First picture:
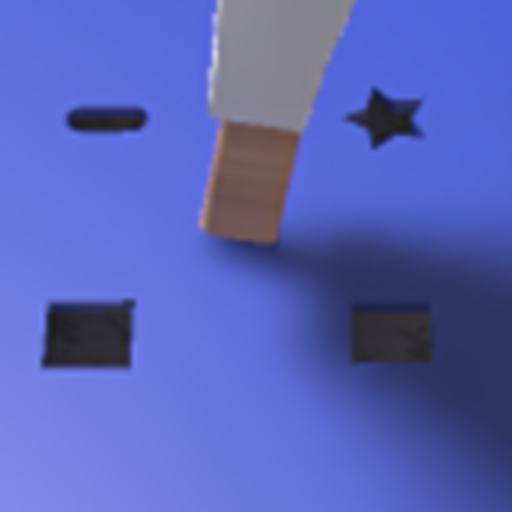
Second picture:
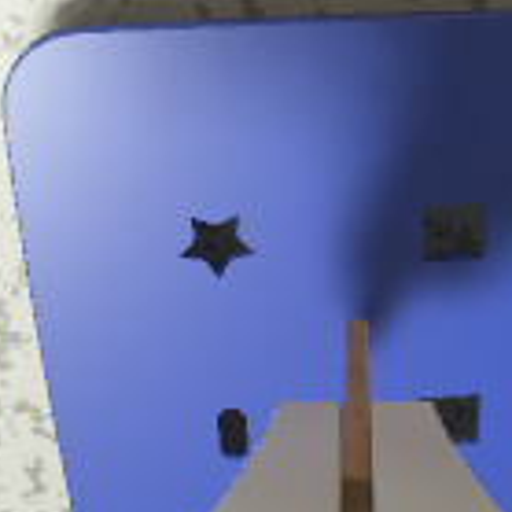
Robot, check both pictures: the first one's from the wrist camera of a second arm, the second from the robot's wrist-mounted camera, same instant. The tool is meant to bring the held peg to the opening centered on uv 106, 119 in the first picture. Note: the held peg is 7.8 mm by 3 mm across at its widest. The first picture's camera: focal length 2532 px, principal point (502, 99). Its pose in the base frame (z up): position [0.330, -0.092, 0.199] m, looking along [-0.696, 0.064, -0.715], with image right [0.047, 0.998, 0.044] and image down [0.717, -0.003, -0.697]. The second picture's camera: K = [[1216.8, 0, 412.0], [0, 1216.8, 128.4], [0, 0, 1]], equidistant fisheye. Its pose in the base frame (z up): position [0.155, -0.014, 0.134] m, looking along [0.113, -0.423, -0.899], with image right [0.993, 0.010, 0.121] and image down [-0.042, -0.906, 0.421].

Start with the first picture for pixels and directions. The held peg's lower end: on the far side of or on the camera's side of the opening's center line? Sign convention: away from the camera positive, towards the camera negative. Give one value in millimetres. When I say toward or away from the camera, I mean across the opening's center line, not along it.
-18
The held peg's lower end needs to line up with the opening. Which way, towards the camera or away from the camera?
Away
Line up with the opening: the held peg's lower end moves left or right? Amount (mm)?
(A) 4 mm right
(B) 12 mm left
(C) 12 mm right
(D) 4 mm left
B
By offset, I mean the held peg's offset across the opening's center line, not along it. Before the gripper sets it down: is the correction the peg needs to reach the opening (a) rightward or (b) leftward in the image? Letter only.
b
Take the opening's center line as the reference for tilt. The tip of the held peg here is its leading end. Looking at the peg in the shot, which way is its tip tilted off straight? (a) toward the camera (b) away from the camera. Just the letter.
a
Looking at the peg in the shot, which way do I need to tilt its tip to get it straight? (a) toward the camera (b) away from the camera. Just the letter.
b
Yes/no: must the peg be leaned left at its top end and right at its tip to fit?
yes
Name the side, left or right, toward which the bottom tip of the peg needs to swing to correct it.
right
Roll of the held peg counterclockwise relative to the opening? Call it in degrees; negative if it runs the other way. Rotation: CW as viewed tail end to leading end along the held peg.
-2
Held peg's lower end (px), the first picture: (238, 231)
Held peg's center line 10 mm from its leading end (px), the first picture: (254, 158)
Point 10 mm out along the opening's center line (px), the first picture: (100, 50)
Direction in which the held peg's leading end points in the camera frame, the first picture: [-0.22, 0.74, 0.64]
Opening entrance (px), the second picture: (233, 433)
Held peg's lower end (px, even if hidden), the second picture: (356, 345)
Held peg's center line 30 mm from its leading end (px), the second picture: (356, 466)
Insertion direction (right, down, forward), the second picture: [-0.12, -0.42, 0.90]
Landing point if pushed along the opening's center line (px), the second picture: (355, 341)
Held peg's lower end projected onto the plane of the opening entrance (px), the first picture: (239, 237)
